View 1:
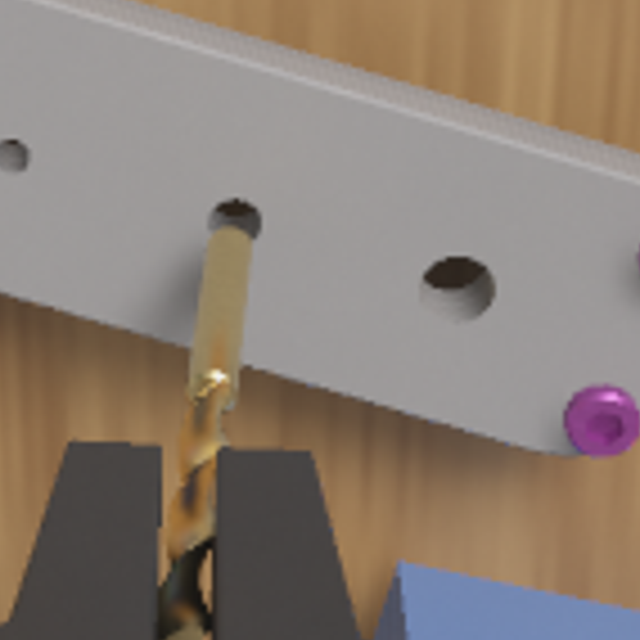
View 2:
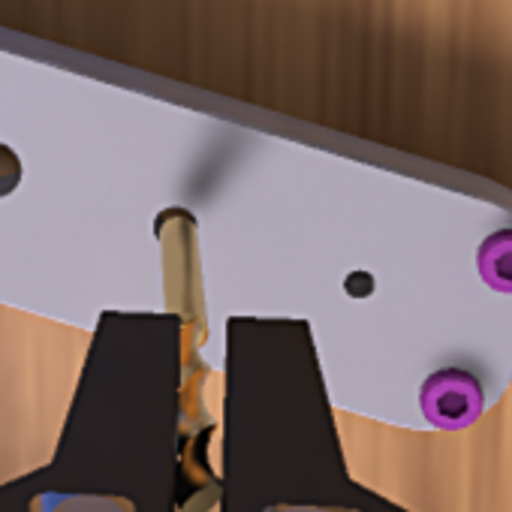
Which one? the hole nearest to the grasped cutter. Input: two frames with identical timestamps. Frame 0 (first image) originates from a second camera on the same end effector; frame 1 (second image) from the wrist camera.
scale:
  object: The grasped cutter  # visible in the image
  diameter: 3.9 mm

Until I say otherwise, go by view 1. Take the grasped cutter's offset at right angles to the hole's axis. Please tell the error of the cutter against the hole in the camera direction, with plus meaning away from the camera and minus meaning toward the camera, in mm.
+0.6 mm
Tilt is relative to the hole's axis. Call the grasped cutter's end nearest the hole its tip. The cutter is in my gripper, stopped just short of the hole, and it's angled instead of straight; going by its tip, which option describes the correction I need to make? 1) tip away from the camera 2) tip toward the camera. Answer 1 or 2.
1
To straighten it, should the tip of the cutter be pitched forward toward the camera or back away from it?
The tip should be pitched back away from the camera.
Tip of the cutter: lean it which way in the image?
Left
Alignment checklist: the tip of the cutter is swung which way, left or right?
right
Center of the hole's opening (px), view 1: (234, 223)
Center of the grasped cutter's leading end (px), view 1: (229, 245)
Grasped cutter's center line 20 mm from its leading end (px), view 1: (213, 372)
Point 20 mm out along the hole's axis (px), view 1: (235, 339)
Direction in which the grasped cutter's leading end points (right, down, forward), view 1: [0.15, -0.43, 0.89]
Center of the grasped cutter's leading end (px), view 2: (178, 233)
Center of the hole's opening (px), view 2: (175, 227)
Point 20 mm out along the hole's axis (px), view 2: (168, 315)
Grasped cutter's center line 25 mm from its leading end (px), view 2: (187, 341)
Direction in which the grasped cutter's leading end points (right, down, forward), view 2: [0.03, -0.28, 0.96]
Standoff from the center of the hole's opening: 2.9 mm
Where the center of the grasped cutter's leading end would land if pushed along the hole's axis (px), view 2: (179, 221)
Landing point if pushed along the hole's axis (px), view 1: (229, 230)
